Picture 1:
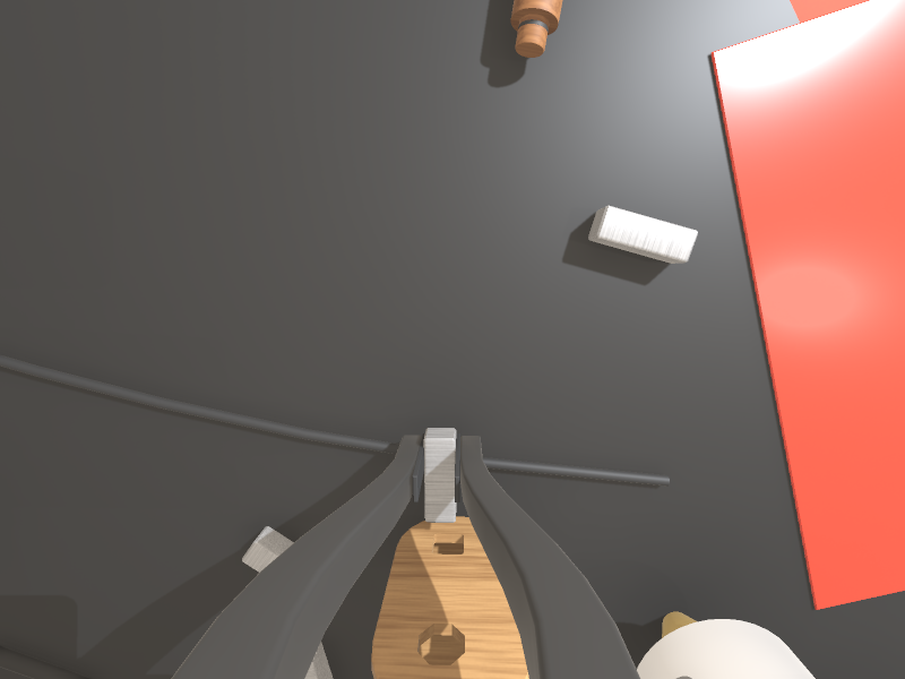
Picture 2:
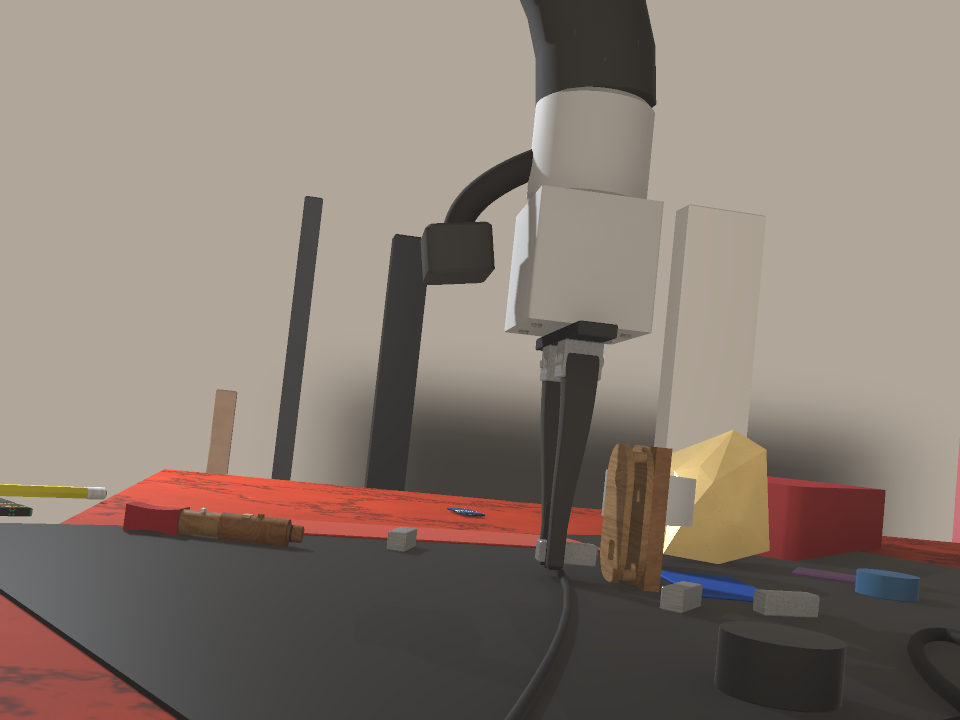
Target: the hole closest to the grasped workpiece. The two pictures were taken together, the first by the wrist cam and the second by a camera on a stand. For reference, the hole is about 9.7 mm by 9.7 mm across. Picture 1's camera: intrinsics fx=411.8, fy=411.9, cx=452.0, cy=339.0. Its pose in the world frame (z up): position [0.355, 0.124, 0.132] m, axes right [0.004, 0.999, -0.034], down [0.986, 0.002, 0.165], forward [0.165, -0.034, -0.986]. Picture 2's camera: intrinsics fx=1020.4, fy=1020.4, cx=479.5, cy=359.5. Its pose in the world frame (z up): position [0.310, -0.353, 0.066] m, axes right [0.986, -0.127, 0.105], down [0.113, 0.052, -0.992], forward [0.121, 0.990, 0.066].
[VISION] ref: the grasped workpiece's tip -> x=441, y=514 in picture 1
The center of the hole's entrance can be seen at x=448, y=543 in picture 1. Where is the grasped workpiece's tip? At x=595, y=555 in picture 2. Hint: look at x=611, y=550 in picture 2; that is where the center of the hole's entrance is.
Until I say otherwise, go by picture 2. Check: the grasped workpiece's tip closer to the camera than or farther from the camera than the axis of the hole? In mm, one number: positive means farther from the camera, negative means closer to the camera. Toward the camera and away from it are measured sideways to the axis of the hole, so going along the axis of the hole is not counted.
-2

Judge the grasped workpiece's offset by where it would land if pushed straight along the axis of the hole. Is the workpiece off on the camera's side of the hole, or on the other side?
the camera's side

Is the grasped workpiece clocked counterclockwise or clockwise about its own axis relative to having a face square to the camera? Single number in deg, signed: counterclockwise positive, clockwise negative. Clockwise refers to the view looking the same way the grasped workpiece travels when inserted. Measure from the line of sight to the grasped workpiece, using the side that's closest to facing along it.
-6

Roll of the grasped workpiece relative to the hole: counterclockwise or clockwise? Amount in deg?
0°

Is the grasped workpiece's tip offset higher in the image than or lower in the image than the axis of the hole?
lower

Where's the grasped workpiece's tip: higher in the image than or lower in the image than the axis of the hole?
lower
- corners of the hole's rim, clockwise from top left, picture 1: x=434, y=533, x=463, y=534, x=463, y=554, x=431, y=554
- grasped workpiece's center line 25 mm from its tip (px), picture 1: x=440, y=440
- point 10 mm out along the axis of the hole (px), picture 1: x=448, y=514
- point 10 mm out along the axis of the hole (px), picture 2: x=590, y=548
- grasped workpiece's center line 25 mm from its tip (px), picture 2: x=542, y=550
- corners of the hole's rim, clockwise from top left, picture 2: x=609, y=538, x=614, y=541, x=612, y=562, x=607, y=559
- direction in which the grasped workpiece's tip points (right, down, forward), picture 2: [0.99, 0.11, 0.12]
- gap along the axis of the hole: 8 mm
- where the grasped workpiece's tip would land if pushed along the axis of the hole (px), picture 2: x=611, y=556
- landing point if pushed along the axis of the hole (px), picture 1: x=441, y=538
